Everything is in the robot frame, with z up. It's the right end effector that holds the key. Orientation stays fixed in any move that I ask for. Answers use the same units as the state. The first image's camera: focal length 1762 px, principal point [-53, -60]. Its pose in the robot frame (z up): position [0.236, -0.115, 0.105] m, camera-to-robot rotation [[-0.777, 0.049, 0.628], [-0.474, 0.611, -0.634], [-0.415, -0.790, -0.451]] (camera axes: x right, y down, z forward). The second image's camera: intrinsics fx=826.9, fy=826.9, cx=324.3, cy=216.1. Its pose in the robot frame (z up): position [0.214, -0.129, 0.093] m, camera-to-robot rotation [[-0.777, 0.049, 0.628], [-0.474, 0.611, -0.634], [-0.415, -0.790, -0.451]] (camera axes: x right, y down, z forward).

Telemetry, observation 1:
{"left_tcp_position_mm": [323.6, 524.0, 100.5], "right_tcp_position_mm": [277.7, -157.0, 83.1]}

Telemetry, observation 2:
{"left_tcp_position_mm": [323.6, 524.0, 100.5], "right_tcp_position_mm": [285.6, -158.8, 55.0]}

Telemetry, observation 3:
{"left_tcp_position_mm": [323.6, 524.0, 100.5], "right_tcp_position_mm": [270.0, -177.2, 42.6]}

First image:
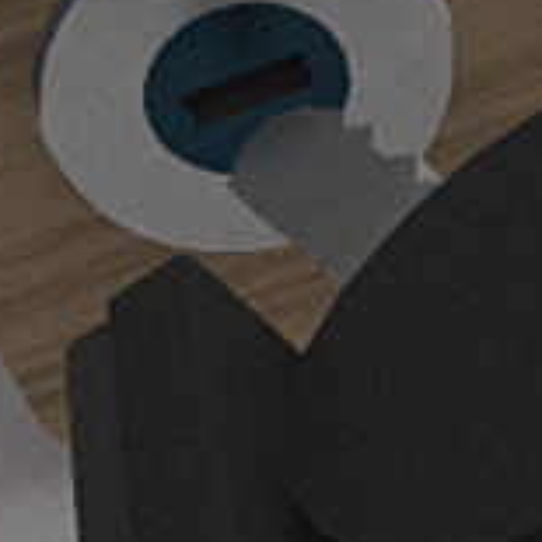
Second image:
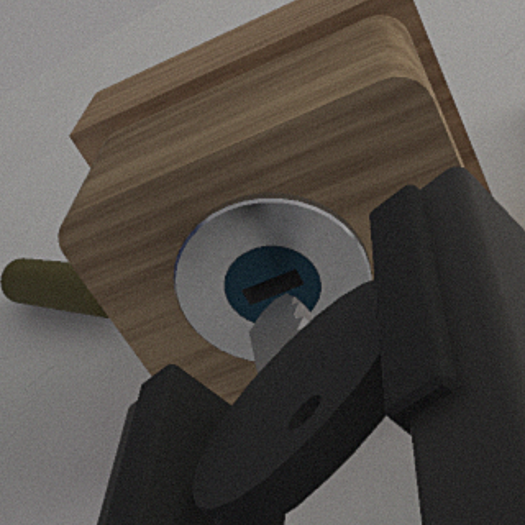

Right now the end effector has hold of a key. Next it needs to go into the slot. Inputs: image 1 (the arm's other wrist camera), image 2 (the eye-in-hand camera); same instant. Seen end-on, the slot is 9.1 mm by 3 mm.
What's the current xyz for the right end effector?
[270.0, -177.2, 42.6]
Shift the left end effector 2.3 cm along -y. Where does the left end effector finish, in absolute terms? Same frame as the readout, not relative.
[323.6, 501.0, 100.5]
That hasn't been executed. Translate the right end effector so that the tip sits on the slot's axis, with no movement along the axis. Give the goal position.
[270.5, -176.9, 42.8]
